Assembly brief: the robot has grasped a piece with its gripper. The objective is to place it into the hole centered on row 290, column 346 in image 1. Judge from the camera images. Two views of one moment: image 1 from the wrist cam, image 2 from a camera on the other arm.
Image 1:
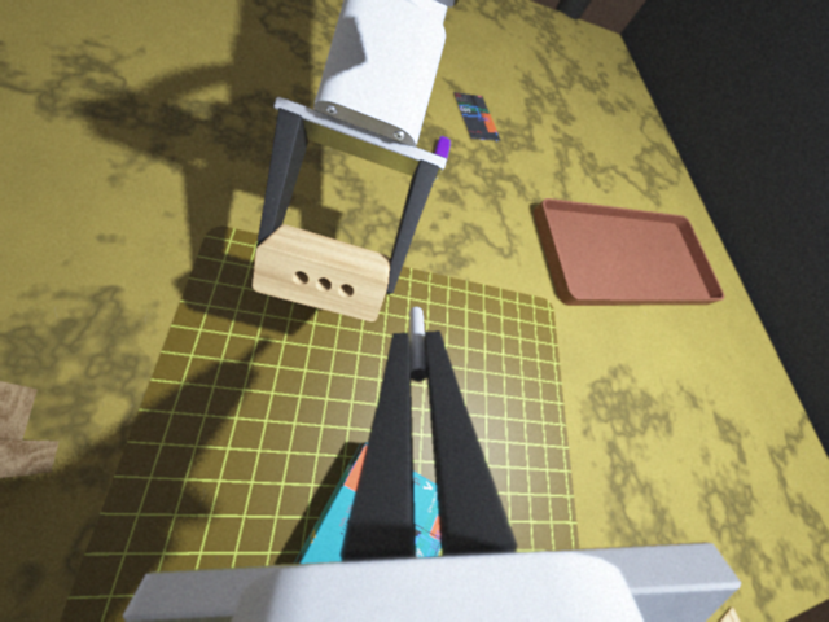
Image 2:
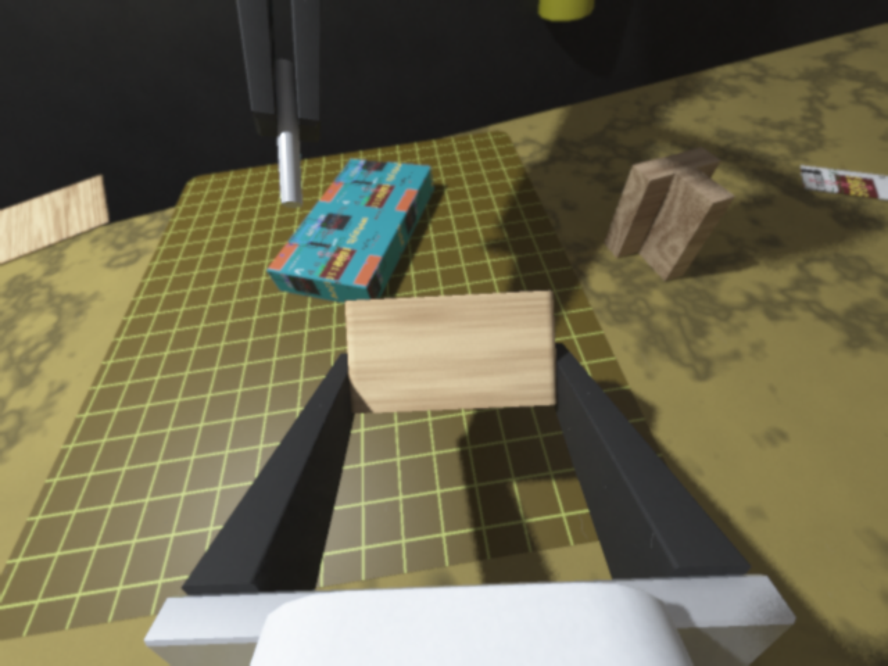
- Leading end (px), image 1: (415, 312)
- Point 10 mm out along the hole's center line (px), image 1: (343, 300)
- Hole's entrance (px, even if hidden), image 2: (409, 300)
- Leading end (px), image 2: (292, 204)
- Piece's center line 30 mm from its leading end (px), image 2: (286, 95)
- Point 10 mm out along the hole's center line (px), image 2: (408, 269)
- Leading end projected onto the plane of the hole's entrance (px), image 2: (297, 302)
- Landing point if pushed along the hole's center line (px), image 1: (414, 283)

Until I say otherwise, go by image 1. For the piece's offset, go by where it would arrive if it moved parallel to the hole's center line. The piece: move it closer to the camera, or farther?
Farther

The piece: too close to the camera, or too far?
Too close

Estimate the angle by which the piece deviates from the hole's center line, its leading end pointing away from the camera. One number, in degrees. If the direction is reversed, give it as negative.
0
